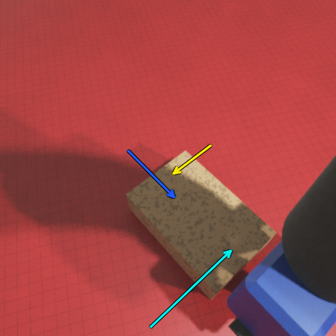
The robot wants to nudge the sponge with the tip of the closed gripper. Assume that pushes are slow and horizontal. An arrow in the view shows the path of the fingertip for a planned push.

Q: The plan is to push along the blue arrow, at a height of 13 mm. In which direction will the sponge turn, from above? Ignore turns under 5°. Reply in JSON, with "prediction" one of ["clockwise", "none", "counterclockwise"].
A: {"prediction": "none"}
